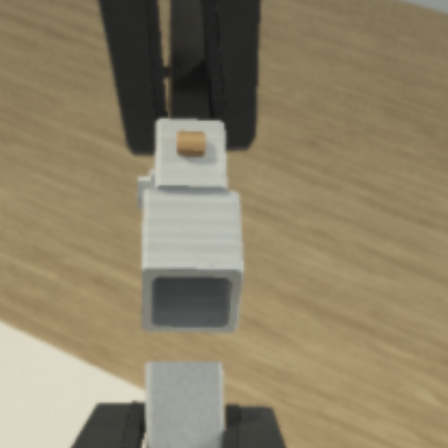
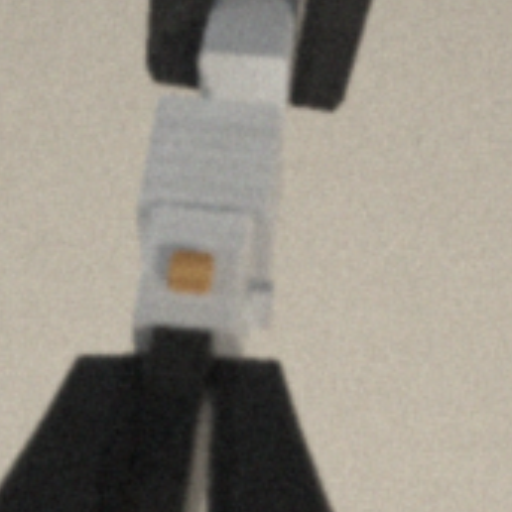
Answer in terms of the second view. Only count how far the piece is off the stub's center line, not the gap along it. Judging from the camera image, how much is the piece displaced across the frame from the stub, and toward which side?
1 mm toward the left
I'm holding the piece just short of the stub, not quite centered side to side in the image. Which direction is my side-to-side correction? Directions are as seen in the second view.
Rightward.
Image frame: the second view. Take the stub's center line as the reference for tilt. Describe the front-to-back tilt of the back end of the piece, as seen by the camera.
Leaning away from the camera
